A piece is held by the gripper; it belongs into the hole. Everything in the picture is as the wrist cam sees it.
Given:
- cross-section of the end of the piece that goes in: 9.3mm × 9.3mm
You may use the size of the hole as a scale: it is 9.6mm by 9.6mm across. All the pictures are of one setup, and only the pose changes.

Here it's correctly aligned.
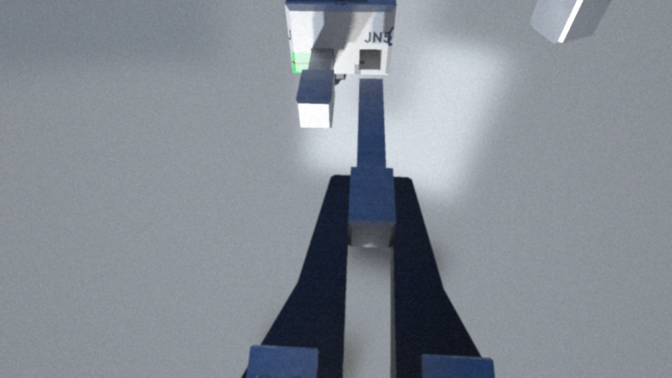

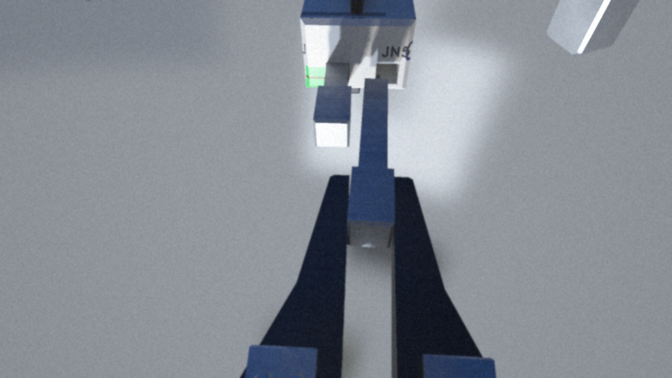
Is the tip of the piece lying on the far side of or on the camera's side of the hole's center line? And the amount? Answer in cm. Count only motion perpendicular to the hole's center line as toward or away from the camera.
Camera's side, 0.2 cm
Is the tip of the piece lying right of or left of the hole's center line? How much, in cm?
Left, 0.5 cm
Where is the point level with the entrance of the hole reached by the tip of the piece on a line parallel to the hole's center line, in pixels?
(375, 71)

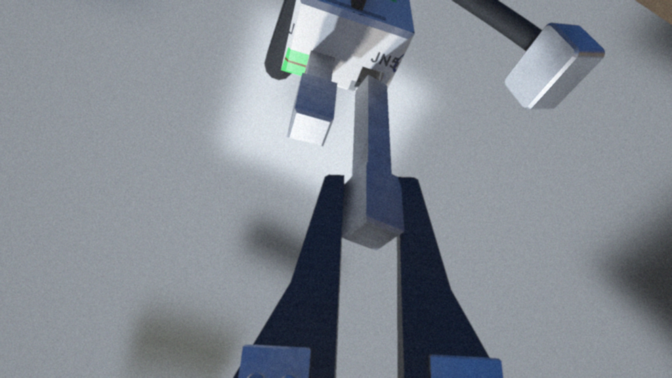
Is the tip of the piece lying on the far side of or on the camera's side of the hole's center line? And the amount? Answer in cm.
Far side, 0.1 cm
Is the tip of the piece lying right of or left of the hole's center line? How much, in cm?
Right, 0.1 cm
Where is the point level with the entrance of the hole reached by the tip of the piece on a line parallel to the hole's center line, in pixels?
(371, 83)

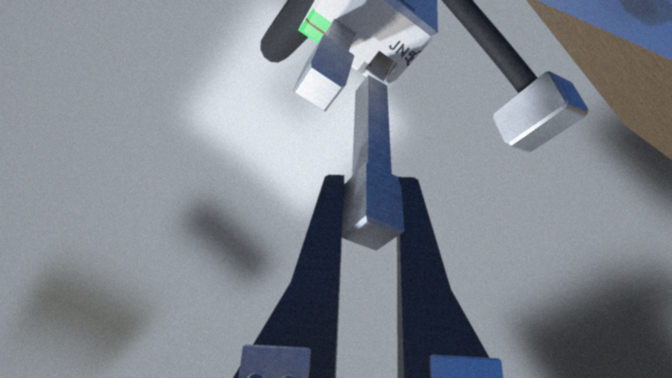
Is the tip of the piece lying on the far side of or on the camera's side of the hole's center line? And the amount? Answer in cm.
Far side, 0.6 cm
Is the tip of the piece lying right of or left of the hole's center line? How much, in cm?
Left, 0.3 cm
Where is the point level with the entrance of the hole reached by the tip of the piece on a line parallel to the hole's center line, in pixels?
(373, 77)
